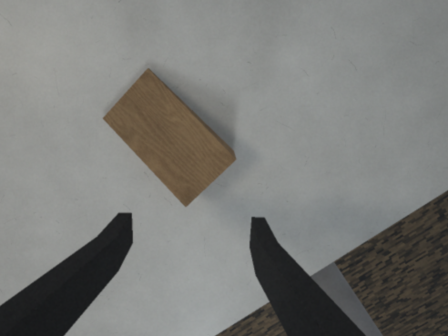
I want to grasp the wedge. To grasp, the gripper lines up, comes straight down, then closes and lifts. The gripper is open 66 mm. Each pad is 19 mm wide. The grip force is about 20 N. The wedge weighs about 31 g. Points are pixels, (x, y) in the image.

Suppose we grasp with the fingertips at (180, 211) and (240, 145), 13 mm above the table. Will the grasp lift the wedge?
Yes
